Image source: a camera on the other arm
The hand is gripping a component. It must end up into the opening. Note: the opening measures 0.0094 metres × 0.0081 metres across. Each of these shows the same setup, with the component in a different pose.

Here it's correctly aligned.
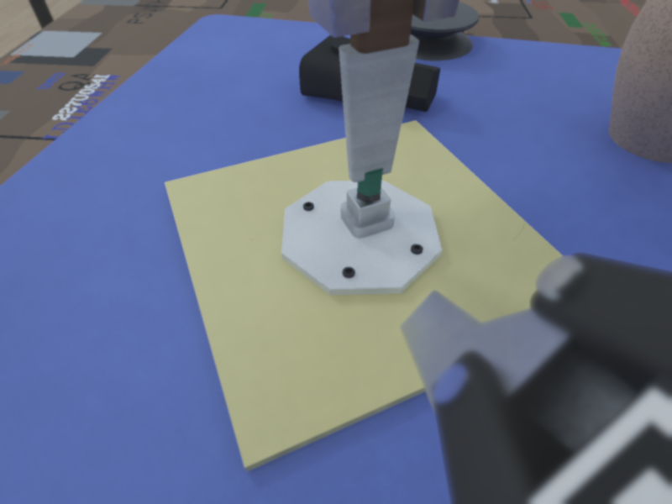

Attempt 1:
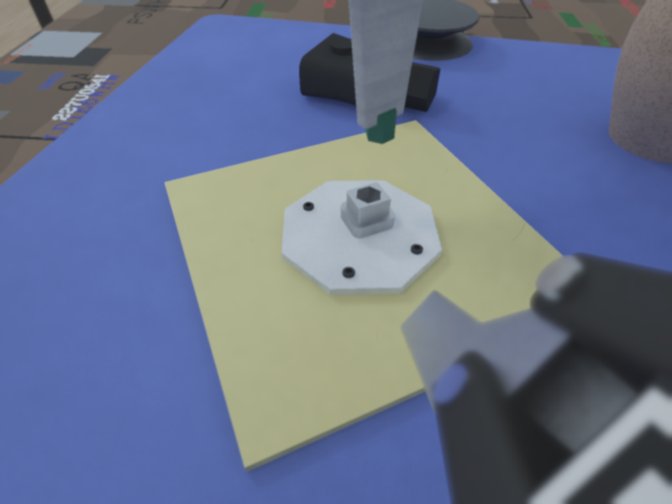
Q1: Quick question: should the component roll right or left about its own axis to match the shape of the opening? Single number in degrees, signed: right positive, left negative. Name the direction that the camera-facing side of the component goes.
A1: -12

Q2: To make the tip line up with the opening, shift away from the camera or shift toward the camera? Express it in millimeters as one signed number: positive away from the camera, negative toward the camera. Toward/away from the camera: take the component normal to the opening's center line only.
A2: 3.2

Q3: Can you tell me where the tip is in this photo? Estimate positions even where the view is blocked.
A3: (379, 136)

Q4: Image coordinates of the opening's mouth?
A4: (368, 194)

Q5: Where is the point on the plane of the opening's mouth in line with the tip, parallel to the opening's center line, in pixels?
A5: (374, 201)

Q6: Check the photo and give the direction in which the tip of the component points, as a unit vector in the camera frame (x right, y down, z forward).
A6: [0.03, 0.68, 0.74]

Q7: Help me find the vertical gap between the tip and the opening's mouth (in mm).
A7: 24.9 mm

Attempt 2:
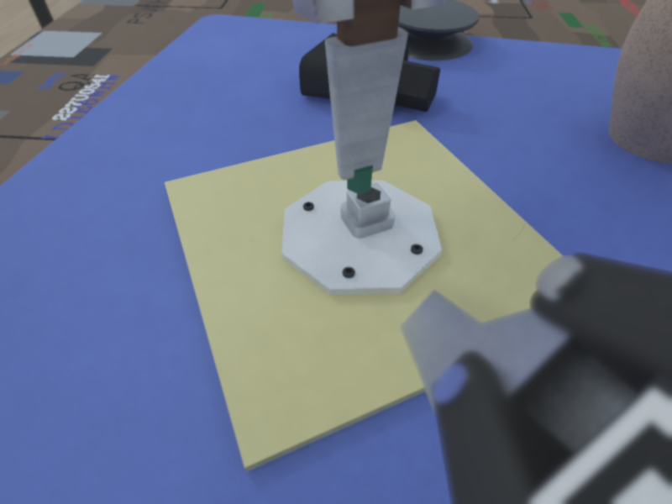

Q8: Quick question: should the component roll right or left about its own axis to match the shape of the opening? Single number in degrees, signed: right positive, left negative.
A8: 0

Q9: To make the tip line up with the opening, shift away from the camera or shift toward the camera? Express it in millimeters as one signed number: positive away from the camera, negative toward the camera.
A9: 2.3

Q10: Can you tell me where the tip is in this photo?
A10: (359, 186)

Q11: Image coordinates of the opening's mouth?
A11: (368, 194)

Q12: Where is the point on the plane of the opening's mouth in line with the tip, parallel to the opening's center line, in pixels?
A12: (358, 198)

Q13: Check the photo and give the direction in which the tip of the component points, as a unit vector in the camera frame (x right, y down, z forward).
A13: [0.00, 0.68, 0.73]

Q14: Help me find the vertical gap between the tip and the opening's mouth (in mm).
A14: 5.3 mm

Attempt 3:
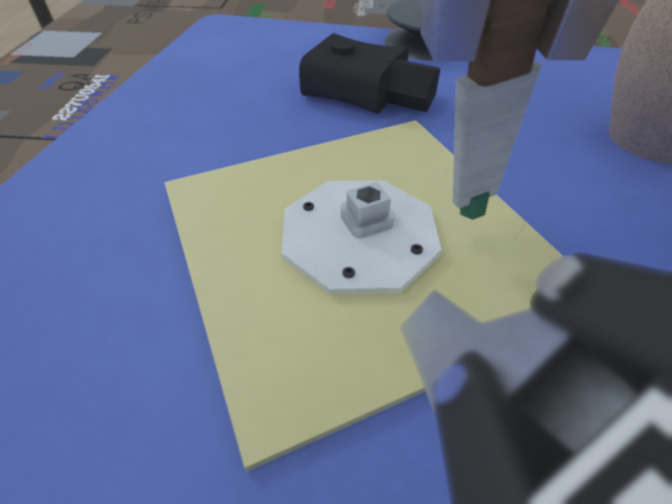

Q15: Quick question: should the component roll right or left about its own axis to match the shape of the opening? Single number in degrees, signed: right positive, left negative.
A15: 3

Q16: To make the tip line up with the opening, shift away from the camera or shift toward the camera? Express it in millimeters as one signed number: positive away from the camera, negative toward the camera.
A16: 0.4

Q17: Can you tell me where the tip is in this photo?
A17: (471, 210)

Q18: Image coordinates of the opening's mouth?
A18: (368, 194)

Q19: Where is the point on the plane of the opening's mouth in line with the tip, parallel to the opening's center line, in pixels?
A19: (471, 212)

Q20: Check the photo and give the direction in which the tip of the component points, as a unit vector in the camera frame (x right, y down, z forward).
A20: [0.10, 0.64, 0.76]

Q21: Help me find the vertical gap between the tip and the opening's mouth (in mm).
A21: 0.6 mm

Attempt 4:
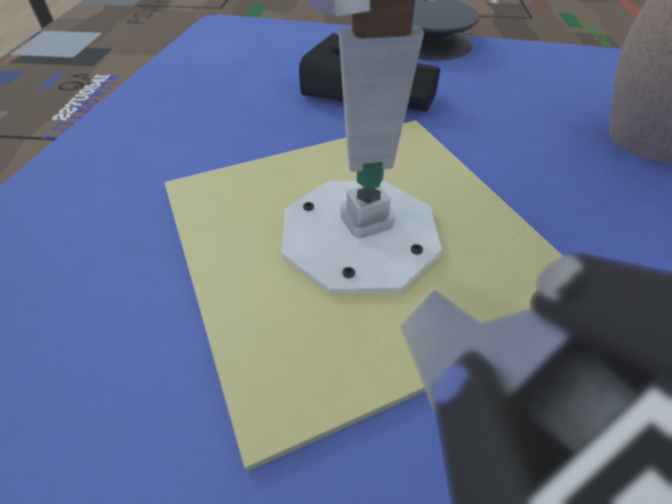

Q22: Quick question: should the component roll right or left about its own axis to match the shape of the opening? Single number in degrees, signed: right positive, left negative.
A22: 16

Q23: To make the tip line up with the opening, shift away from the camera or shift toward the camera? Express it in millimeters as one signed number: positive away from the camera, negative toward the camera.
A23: 0.0

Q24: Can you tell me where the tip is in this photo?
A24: (369, 181)

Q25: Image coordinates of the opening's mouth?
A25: (368, 194)

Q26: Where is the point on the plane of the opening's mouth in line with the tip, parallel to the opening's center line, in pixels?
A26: (368, 194)

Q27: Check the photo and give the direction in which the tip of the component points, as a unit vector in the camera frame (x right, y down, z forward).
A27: [-0.01, 0.69, 0.73]

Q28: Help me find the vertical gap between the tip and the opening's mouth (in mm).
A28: 5.6 mm

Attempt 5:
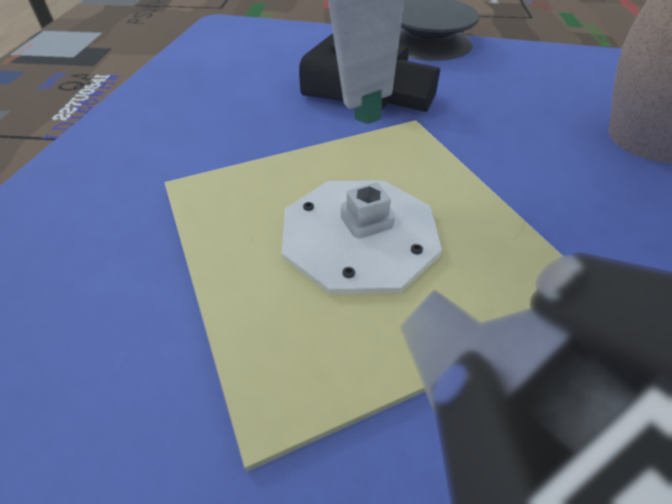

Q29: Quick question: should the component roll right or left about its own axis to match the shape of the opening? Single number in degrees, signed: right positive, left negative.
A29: -1

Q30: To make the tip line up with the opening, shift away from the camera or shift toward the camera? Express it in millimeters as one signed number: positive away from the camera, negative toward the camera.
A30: -3.7

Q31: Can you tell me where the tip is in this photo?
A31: (368, 115)

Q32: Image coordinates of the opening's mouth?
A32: (368, 194)

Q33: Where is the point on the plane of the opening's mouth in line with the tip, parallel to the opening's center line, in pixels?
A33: (363, 187)

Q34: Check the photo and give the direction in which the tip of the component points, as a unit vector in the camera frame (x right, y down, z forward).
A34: [0.07, 0.59, 0.80]

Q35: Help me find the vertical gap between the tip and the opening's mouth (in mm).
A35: 27.4 mm

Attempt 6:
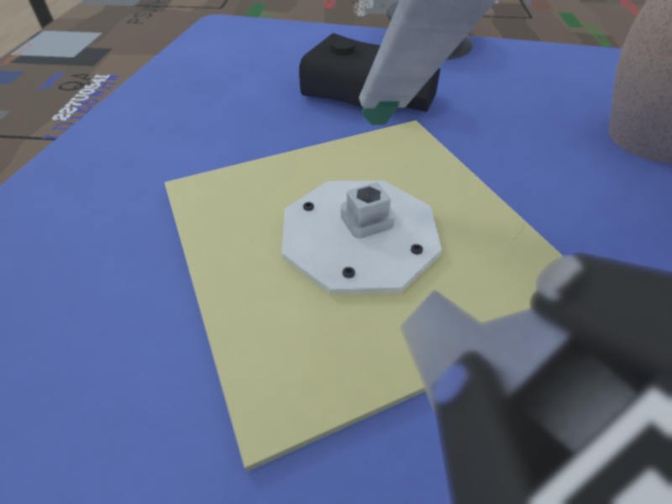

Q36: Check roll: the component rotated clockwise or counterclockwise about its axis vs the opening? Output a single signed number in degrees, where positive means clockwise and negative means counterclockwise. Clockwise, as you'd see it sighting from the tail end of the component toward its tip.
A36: 5

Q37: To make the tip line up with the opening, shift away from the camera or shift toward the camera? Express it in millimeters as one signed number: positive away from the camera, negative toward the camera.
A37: -1.9

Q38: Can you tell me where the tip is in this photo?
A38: (374, 114)

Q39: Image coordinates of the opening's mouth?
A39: (368, 194)

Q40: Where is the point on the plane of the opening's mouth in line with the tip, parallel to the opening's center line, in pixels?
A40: (369, 191)

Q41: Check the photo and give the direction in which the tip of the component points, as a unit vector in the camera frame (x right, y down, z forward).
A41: [-0.31, 0.33, 0.89]

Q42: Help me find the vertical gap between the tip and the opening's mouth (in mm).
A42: 28.8 mm
